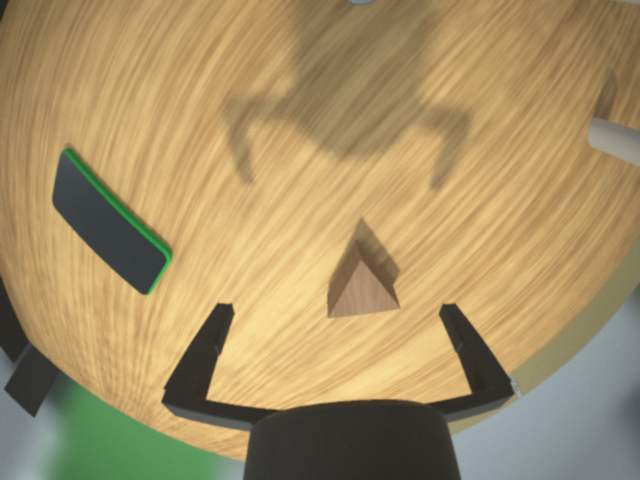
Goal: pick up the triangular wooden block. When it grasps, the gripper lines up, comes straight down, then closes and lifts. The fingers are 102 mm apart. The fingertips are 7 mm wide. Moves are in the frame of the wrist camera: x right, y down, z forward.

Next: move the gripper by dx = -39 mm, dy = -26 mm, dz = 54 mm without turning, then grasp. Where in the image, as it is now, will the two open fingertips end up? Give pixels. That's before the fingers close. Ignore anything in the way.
(206, 249) and (351, 252)

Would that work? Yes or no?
No
